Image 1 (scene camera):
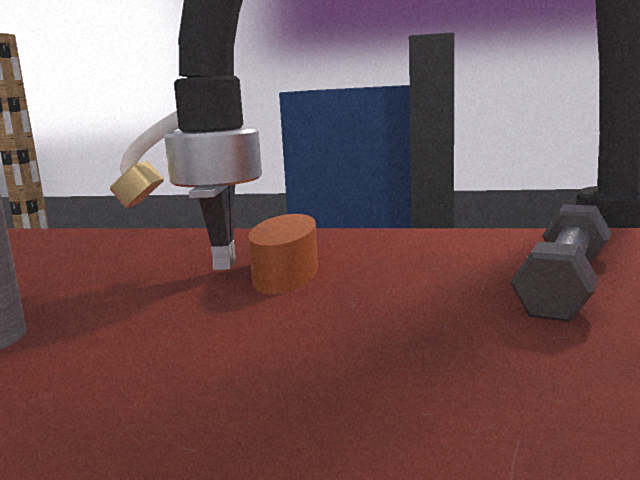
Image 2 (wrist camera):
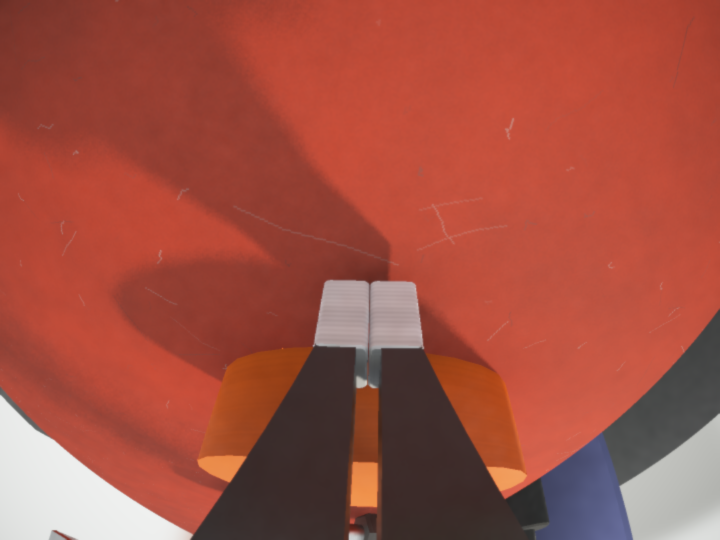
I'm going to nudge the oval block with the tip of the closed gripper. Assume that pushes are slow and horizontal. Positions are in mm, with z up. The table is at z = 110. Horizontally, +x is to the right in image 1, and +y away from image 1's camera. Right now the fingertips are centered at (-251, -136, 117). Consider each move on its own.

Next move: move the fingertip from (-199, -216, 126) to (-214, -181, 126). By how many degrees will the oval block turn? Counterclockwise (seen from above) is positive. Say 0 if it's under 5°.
-14

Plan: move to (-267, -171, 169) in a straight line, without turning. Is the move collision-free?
Yes

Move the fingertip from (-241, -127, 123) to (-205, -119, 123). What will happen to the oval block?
It slides, and turns clockwise by about 15° (seen from above).
